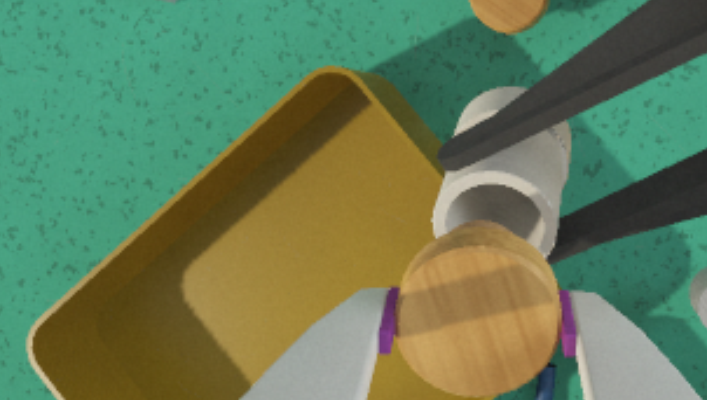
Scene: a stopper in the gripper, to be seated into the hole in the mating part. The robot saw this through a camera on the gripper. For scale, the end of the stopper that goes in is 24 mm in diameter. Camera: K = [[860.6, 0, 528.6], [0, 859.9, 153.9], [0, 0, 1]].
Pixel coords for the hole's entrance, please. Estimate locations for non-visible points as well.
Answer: [494, 226]
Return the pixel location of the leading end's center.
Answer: [480, 260]
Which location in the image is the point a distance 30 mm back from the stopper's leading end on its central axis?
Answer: [478, 321]
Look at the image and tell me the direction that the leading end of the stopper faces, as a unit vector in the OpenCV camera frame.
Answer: [-0.04, -0.29, 0.96]
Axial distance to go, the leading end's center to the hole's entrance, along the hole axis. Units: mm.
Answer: 13 mm
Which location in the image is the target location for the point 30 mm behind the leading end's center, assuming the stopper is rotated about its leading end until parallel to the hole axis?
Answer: [460, 344]
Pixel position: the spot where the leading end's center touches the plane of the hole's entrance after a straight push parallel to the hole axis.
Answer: [487, 230]
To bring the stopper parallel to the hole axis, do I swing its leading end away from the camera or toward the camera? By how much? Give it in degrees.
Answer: Toward, 12.1°
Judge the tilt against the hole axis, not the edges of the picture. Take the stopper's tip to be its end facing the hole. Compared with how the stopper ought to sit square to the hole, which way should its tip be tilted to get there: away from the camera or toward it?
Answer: Toward it
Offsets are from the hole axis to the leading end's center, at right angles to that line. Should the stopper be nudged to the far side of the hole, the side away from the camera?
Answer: No
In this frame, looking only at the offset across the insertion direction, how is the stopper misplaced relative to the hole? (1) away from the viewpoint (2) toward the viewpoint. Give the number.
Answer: 1
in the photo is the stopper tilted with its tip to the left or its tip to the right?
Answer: left
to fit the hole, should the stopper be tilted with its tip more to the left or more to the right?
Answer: right
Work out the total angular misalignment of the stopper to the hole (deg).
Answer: 13.0°
